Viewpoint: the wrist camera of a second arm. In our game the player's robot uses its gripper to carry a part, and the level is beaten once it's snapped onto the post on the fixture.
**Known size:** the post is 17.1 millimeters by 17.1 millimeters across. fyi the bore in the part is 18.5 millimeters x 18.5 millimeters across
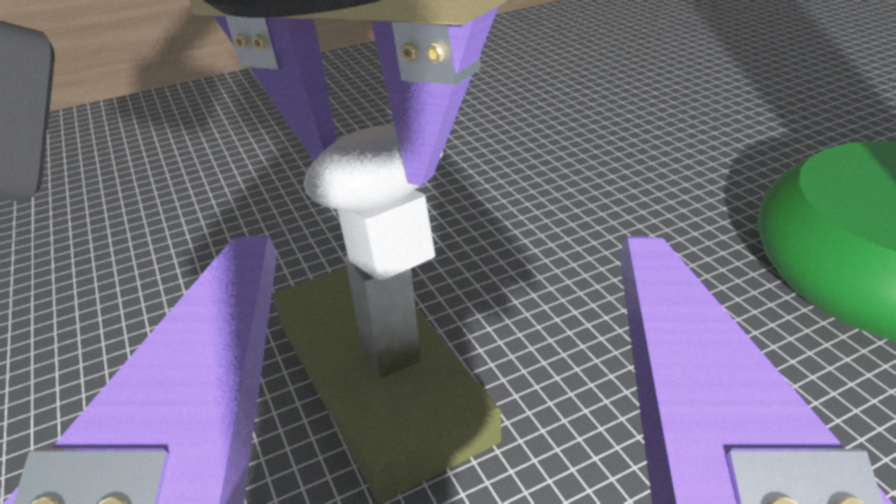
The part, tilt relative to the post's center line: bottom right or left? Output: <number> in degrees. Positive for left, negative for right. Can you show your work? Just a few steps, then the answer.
Bottom at [391, 258]
30 mm back along its center line: [375, 176]
If it were straight, that would be at [381, 181]
The difference has a component of 5.7 px left
At about 3.18 px/mm, that's 5.7 / 3.18 = 1.8 mm
Its top leans asin(1.8 / 30) = 3° that way, so its bottom points right
=> -3

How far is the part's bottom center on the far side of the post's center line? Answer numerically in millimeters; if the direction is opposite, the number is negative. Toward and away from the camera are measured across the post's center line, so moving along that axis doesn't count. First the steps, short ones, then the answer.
Bottom at [391, 258], post at [377, 260]
Gap along the axis ≈ 3.3 mm
Pushed straight on, it lands at [392, 265]
Its miss has a component of 7.5 px towards the camera
Scale that way ≈ 1.74 px/mm
Offset = 7.5 / 1.74 = 4.3 mm
=> -4.3

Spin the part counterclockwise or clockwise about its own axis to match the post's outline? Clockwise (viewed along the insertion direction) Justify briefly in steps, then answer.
Across its bottom, its midline runs from [363, 270] to [419, 246]
Matched to the post, that would run from [361, 269] to [420, 247]
So it's rolled about 7° counterclockwise
=> clockwise

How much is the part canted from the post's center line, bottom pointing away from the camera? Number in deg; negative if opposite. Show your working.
If it were straight, the part would be seen about 53° from end-on
It's seen about 63° from end-on
Its top leans 63 - 53 = 10° away from the camera, so its bottom points towards the camera
=> -10

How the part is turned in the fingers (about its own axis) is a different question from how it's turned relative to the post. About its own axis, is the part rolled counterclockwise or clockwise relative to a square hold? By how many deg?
clockwise, 21 degrees
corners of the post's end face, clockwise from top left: [345, 255], [389, 240], [410, 264], [364, 281]
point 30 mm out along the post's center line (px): [366, 185]
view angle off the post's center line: 53 degrees
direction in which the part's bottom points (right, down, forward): [0.14, 0.88, 0.46]
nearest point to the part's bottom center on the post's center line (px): [376, 252]
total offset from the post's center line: 6.6 mm
